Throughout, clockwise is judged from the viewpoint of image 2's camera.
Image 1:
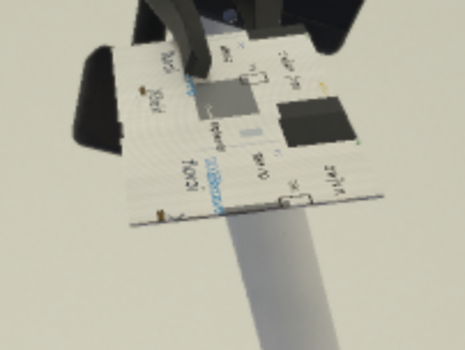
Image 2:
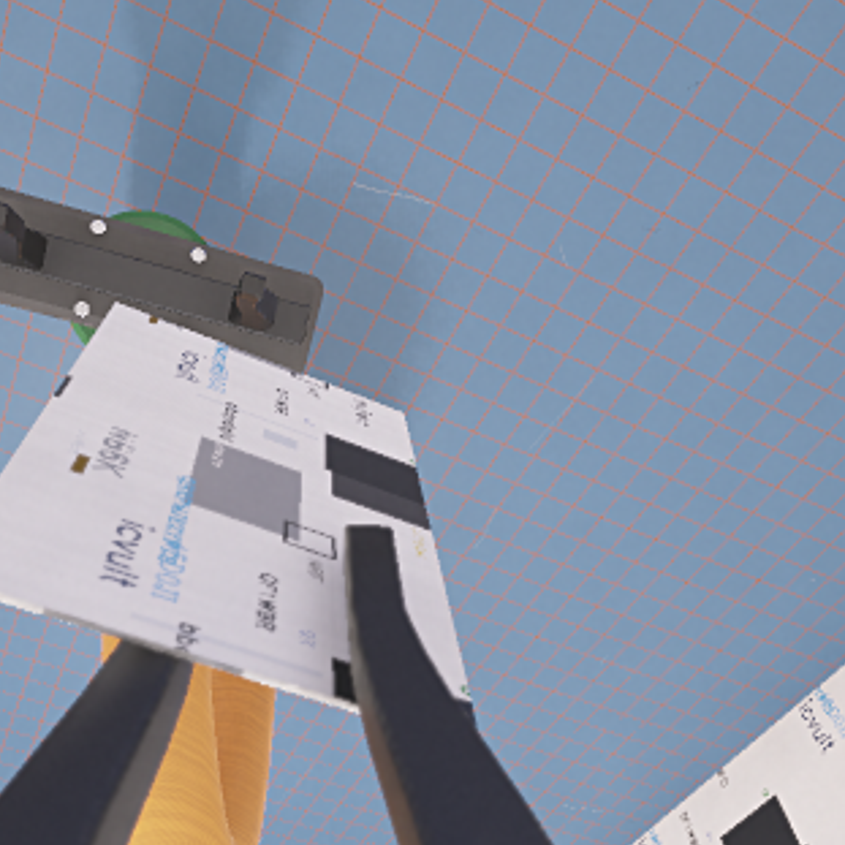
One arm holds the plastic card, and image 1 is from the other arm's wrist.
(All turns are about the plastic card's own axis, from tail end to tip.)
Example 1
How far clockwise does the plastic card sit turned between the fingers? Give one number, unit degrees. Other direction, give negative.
22.0
